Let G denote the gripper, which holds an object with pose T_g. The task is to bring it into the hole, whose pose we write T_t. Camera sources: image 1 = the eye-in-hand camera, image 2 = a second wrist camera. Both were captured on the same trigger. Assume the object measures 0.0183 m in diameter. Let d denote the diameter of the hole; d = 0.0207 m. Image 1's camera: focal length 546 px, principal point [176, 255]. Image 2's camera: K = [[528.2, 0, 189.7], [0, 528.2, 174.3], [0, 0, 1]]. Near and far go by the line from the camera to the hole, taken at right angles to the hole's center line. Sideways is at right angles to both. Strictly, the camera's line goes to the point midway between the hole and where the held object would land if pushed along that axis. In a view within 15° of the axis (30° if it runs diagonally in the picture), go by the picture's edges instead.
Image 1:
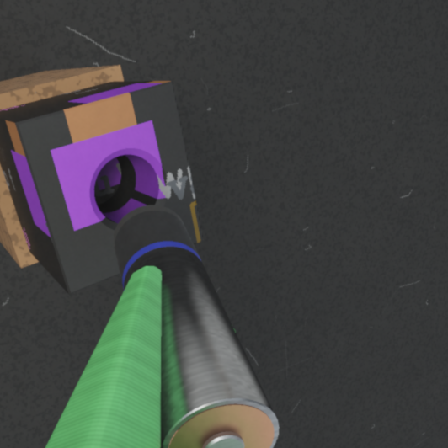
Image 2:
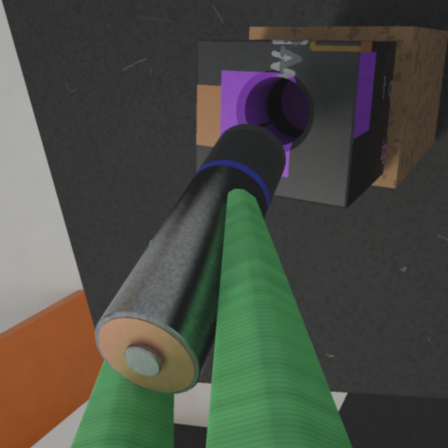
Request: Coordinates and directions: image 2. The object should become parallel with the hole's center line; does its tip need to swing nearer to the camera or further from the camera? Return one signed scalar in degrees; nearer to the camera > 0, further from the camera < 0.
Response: 2
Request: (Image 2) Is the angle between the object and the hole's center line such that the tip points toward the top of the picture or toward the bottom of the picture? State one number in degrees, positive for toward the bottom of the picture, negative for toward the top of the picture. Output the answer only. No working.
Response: -20
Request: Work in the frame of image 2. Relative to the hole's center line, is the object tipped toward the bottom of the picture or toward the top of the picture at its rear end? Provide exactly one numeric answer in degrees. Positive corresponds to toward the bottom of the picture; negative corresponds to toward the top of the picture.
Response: 20
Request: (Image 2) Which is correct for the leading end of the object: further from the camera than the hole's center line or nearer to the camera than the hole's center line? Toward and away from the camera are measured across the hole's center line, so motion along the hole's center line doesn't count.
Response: Nearer
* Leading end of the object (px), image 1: [149, 237]
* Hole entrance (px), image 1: [130, 191]
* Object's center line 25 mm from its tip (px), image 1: [169, 294]
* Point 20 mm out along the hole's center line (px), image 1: [160, 203]
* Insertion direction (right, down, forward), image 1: [-0.47, -0.26, 0.84]
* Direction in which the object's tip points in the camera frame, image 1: [-0.21, -0.51, 0.84]
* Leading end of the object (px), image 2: [250, 155]
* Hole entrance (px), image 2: [273, 112]
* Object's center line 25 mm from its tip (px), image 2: [221, 211]
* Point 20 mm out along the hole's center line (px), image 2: [244, 120]
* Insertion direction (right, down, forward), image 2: [0.52, -0.21, 0.83]
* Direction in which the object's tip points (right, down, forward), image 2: [0.34, -0.51, 0.78]
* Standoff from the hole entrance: 26.6 mm
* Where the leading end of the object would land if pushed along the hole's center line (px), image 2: [288, 139]
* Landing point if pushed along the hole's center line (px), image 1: [110, 215]
